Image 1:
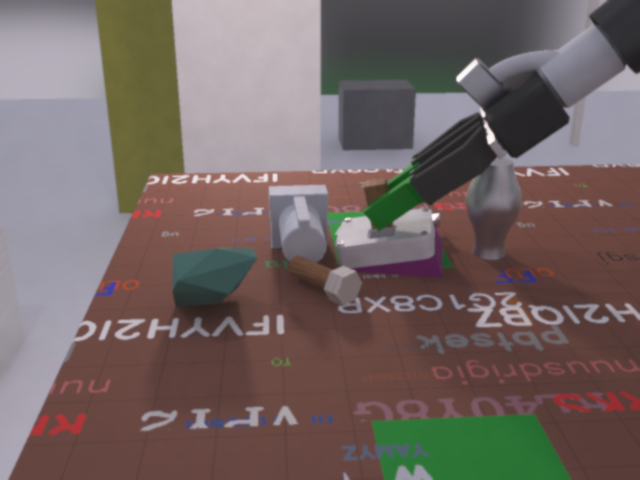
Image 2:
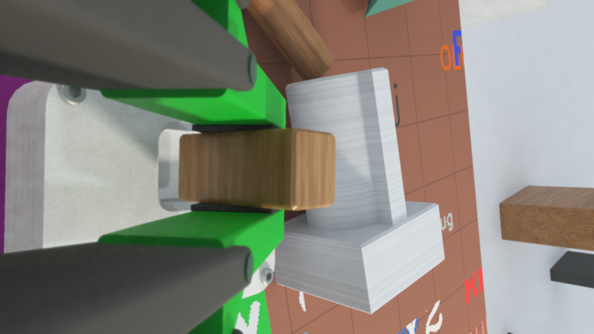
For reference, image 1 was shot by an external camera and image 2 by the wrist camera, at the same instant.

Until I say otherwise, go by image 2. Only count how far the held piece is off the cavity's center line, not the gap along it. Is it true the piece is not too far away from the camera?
Yes
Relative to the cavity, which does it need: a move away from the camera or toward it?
away
